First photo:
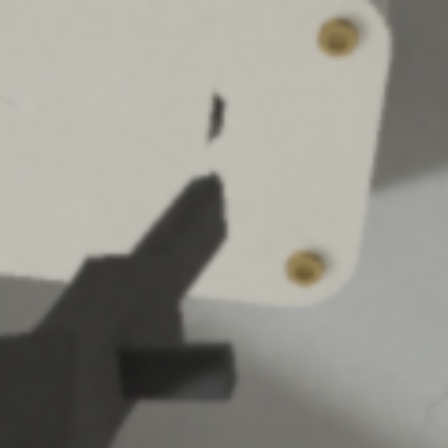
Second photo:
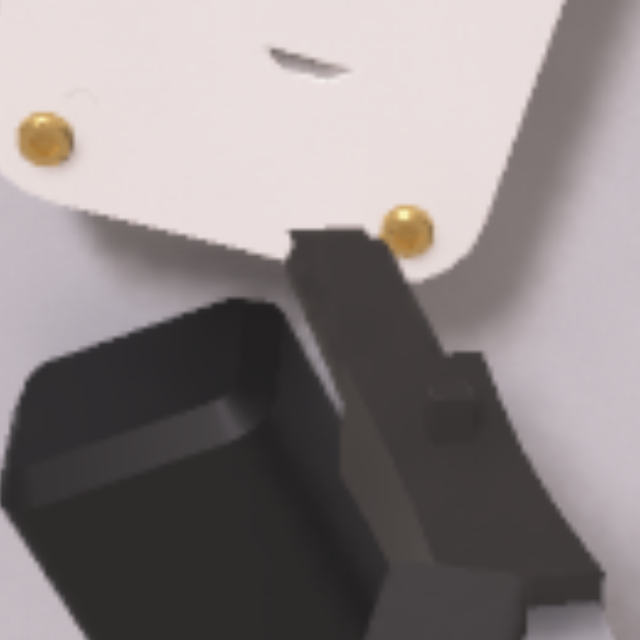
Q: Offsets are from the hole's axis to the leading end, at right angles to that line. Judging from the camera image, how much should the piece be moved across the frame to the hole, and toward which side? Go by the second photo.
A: 2.1 mm toward the left
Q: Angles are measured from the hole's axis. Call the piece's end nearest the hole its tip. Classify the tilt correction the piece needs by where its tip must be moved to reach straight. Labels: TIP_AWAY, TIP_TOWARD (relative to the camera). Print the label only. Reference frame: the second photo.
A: TIP_TOWARD
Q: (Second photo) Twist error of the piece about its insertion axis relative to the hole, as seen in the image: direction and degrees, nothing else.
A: counterclockwise 14°
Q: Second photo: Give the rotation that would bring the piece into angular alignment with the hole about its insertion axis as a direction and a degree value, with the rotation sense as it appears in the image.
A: clockwise 14 deg
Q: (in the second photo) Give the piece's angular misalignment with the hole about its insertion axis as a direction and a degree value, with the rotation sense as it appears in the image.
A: anticlockwise 14 deg
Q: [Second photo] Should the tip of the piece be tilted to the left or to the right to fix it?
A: The tip should be tilted to the right.
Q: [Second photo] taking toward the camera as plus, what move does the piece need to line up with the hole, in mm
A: +1.6 mm
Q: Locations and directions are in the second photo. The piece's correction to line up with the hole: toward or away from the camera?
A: Toward
